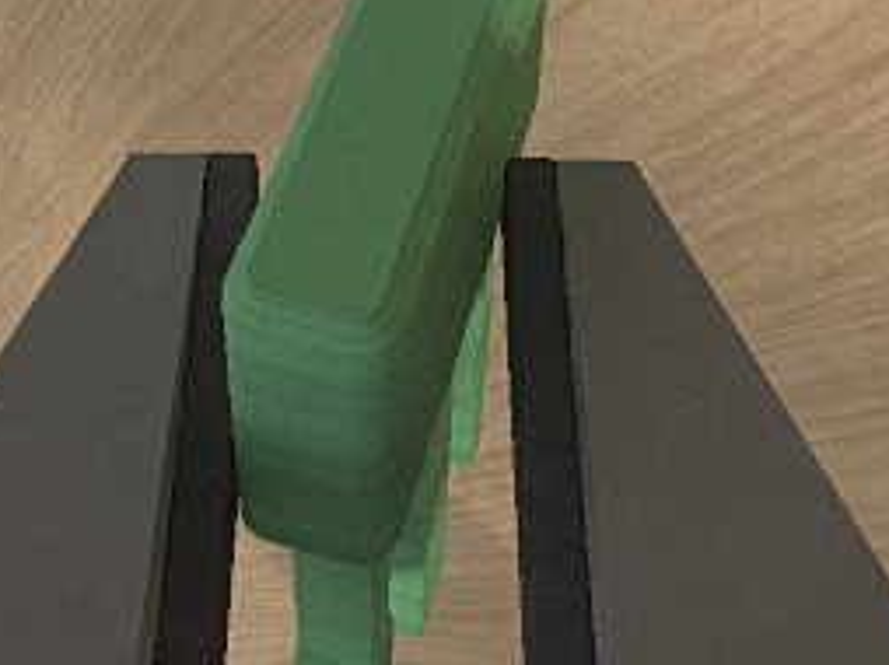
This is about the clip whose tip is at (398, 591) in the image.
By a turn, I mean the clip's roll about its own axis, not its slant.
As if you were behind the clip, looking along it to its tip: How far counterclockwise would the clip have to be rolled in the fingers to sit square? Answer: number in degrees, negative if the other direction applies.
+16

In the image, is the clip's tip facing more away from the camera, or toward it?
Away

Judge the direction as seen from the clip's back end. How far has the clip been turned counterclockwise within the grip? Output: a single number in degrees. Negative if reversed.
-16
